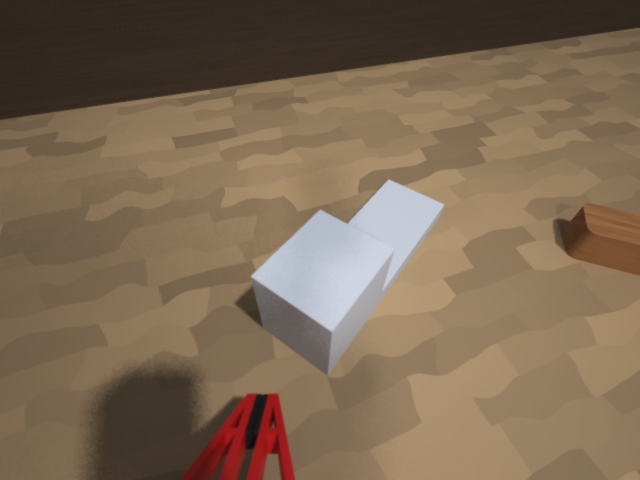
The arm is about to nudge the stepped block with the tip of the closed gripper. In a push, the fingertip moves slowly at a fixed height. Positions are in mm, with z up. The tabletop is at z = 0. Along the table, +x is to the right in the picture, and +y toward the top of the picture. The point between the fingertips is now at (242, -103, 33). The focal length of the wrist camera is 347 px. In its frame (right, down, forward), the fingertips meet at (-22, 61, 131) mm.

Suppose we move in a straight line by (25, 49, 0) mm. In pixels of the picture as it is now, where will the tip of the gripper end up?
(327, 289)

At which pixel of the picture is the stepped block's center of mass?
(345, 271)

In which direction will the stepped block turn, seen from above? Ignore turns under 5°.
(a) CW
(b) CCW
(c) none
c

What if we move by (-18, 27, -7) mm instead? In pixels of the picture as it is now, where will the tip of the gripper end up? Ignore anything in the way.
(230, 341)

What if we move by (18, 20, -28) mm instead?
(311, 373)
